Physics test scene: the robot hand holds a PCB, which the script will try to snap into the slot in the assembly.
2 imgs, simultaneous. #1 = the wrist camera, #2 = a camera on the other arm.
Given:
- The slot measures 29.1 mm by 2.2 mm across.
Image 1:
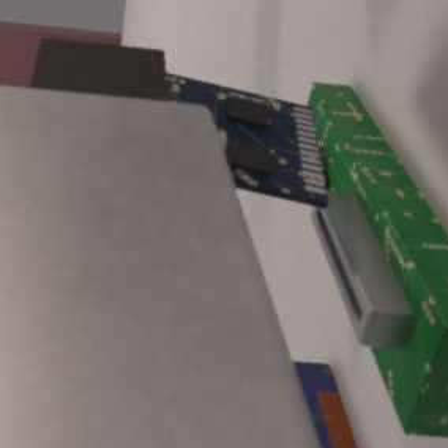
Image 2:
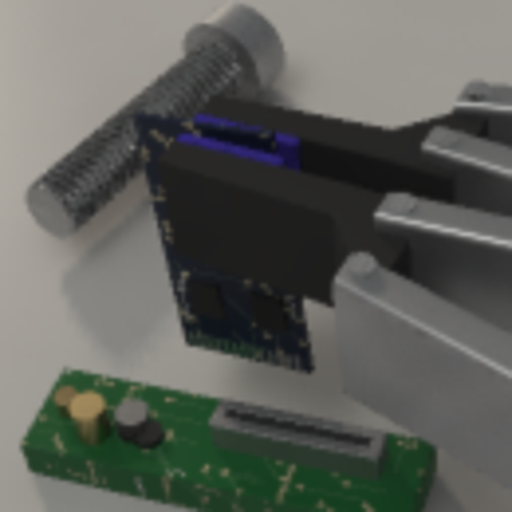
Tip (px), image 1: (318, 153)
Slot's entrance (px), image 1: (336, 258)
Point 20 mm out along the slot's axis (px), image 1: (223, 249)
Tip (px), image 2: (248, 357)
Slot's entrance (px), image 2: (297, 426)
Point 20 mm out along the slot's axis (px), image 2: (287, 355)
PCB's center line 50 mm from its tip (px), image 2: (204, 140)
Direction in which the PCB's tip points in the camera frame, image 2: [0.13, 0.73, 0.67]
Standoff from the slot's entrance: 2.5 mm
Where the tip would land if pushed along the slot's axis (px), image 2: (250, 365)
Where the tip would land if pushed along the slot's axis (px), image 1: (332, 155)

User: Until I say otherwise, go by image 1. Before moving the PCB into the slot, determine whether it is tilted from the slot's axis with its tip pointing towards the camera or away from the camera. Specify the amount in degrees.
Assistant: Towards, 1°

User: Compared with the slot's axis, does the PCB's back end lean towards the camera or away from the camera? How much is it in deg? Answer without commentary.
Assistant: Away, 1°

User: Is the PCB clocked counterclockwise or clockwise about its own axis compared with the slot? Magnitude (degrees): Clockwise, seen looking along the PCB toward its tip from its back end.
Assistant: Clockwise, 8°

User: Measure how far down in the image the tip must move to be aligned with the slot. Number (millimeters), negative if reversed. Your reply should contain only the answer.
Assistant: 18.4

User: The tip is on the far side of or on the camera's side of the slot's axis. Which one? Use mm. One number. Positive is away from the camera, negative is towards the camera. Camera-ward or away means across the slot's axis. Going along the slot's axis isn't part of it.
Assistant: 4.9

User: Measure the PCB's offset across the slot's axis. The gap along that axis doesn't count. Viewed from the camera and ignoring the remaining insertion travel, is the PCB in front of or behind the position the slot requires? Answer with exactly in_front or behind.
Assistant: behind

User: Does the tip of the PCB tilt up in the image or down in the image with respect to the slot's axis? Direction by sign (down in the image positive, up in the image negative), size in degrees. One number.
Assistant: 8

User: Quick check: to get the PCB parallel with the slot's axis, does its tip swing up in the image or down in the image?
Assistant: Up

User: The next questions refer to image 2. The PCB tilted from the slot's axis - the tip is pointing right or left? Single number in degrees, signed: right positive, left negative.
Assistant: 2

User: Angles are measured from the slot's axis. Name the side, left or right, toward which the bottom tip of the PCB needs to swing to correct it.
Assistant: left
